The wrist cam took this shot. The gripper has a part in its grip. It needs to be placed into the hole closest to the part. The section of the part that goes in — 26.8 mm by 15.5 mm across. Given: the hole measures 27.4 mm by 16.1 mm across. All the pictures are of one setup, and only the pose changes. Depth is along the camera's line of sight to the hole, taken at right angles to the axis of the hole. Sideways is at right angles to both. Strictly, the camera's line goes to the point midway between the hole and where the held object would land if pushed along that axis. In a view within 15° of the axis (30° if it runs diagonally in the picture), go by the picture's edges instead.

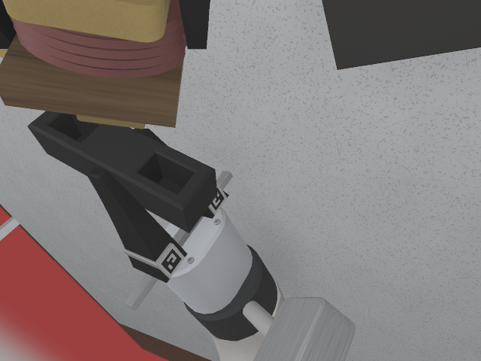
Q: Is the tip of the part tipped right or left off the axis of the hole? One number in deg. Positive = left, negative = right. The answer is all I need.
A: 9.5
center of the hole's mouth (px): (166, 171)
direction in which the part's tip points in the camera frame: [-0.20, 0.51, 0.84]

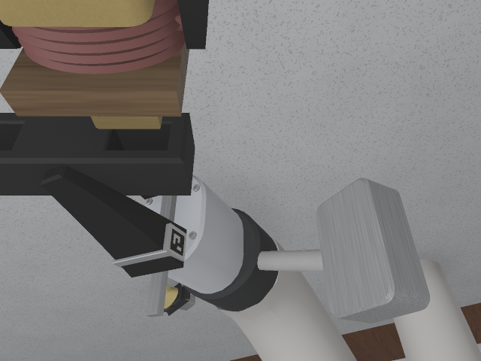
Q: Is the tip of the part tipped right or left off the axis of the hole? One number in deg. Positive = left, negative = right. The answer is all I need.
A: 0.0
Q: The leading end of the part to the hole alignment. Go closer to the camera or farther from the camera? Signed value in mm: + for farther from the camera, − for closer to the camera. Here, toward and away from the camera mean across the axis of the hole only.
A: 0
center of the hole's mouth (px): (139, 135)
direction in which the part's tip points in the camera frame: [-0.01, 0.56, 0.83]

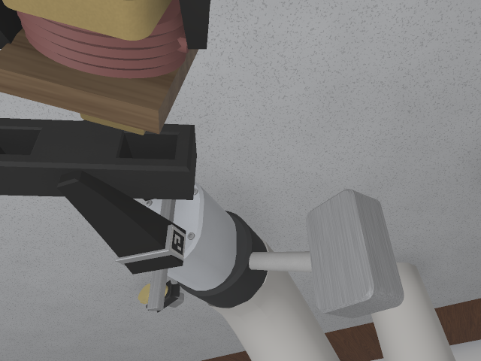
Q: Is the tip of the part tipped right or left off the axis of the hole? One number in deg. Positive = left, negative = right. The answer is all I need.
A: 5.5
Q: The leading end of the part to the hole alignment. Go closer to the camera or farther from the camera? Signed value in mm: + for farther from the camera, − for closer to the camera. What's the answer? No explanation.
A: 4
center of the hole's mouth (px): (148, 144)
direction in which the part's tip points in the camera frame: [-0.16, 0.55, 0.82]

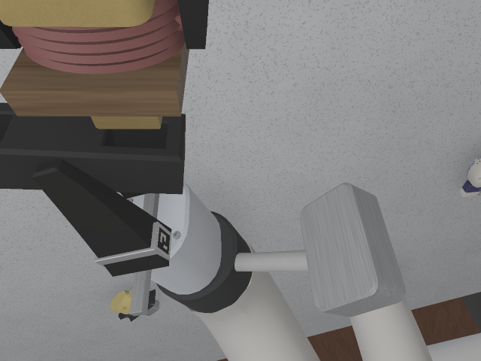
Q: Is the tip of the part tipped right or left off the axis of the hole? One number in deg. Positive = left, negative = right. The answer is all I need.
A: -7.3
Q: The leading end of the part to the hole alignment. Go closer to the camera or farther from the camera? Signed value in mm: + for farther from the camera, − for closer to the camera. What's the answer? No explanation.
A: 3
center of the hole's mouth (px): (136, 132)
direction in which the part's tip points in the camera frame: [-0.01, 0.56, 0.83]

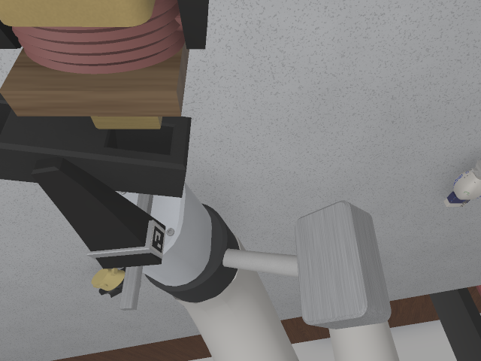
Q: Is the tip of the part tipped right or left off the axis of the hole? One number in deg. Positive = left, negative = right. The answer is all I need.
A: -11.3
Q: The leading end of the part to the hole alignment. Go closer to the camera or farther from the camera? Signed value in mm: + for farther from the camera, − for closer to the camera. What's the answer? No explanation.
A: -2
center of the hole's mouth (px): (141, 135)
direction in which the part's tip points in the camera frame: [-0.01, 0.56, 0.83]

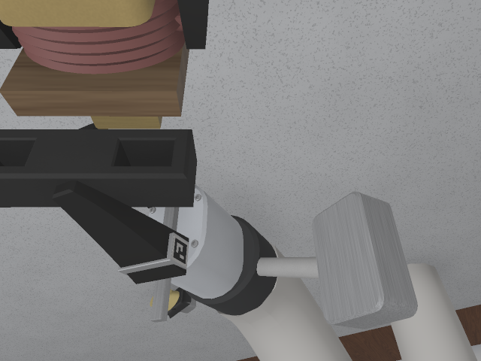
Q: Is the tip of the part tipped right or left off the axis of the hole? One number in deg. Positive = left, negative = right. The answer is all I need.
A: 0.0
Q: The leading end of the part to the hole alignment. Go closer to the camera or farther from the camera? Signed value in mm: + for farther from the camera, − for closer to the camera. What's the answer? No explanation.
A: 0
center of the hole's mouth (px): (144, 151)
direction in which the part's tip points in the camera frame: [-0.01, 0.56, 0.83]

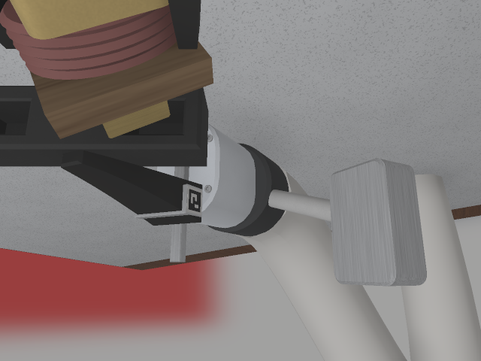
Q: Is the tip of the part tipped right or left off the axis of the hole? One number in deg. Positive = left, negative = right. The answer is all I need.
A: 0.8
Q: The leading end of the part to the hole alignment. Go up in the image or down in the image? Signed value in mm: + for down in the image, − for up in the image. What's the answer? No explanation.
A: -2
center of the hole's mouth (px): (152, 116)
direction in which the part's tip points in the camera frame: [-0.01, 0.56, 0.83]

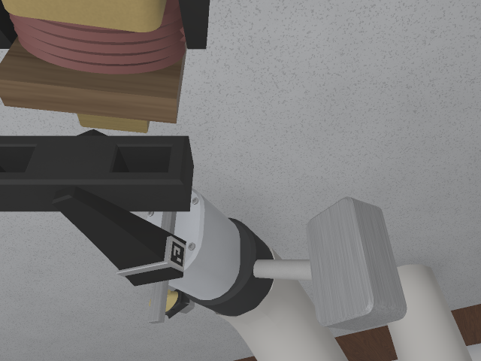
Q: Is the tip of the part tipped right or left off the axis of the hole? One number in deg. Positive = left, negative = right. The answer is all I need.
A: 8.4
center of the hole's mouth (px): (142, 157)
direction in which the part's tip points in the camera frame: [-0.15, 0.58, 0.80]
